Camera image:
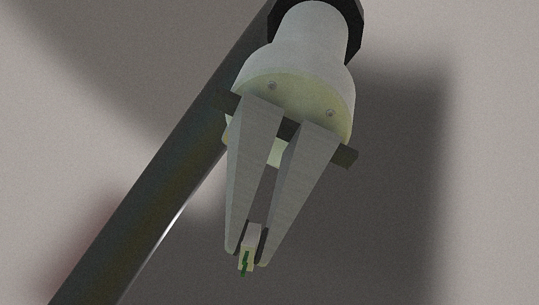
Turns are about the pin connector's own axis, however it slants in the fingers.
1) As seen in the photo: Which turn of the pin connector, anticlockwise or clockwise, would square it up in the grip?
Clockwise
